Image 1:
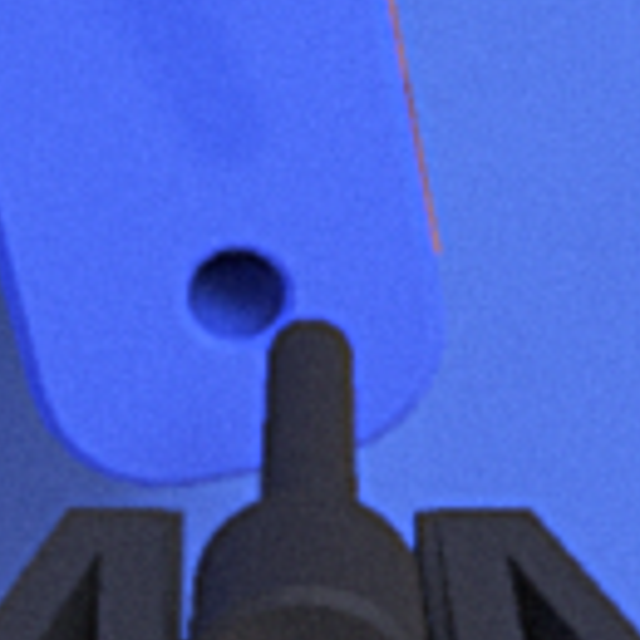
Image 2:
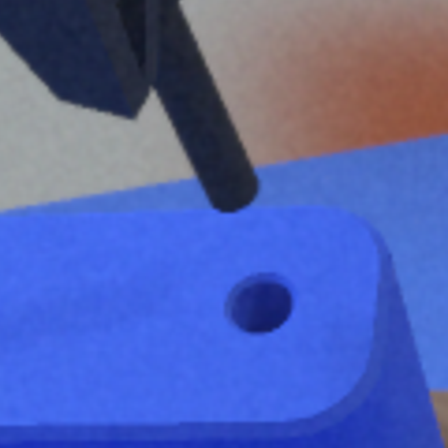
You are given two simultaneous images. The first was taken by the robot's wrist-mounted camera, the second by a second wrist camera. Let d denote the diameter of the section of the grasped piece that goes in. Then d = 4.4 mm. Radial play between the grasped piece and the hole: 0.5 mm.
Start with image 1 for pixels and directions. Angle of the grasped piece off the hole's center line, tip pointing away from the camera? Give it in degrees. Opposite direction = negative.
2
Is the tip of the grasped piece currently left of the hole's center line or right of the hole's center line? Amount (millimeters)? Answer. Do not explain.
3.3 mm right
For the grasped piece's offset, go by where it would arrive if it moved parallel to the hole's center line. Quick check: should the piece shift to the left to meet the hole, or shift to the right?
It should shift to the left.
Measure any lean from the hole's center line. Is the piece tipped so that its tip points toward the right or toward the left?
Its tip points toward the right.
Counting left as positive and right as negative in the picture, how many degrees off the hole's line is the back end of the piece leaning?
4°
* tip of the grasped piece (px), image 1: (310, 358)
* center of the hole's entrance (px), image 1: (236, 298)
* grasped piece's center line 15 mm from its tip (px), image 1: (308, 479)
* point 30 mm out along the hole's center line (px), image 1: (264, 549)
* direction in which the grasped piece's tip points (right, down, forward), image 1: [0.05, -0.40, 0.92]
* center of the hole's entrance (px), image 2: (261, 303)
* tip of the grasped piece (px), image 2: (233, 189)
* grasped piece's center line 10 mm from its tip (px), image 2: (198, 115)
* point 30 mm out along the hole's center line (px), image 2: (173, 62)
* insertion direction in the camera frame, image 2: [0.19, 0.71, 0.68]
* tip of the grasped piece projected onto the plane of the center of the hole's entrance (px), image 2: (262, 270)
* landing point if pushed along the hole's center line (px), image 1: (296, 280)
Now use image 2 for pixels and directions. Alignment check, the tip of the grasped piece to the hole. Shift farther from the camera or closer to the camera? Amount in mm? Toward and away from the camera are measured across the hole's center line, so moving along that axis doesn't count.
3.2 mm closer
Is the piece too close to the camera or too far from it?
Too far
